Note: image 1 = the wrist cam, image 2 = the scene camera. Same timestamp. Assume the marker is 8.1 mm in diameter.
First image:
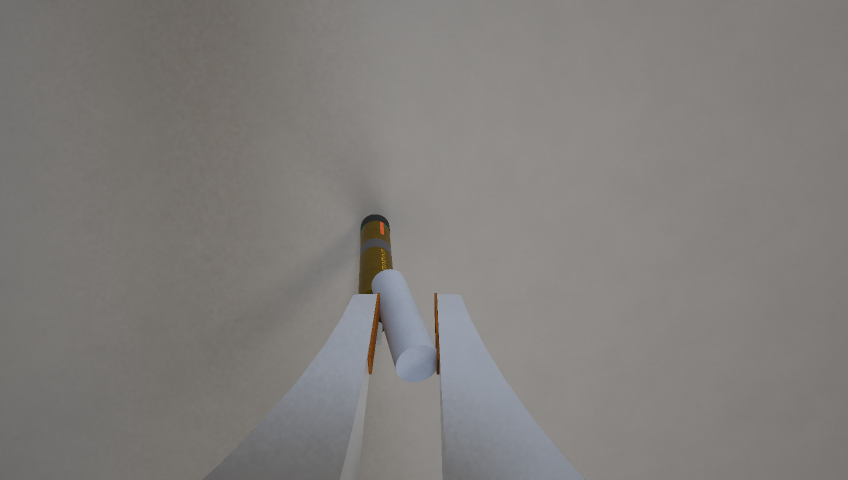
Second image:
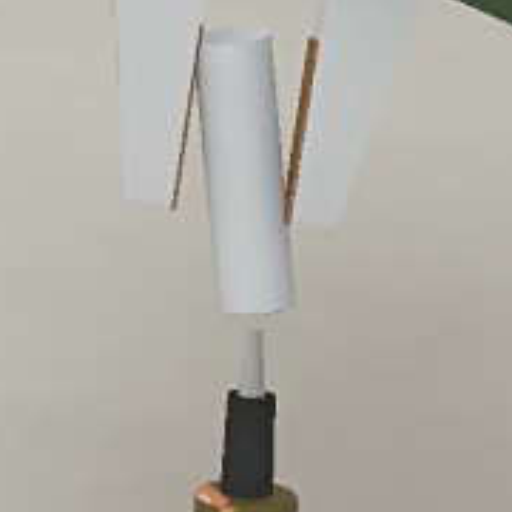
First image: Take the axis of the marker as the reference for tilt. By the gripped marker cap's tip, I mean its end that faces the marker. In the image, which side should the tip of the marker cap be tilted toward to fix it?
Right

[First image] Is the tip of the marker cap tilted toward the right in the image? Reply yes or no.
no

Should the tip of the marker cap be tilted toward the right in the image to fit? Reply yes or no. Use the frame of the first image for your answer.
yes

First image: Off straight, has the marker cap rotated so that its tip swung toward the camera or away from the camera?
Away from the camera

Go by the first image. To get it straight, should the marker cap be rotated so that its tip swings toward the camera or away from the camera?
Toward the camera

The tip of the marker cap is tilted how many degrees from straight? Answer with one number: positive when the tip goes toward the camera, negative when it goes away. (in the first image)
-3°

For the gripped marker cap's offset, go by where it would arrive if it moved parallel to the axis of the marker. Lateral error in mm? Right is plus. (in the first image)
4.4 mm

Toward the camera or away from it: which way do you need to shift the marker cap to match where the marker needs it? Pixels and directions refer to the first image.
Away

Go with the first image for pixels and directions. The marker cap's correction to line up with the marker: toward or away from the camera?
Away
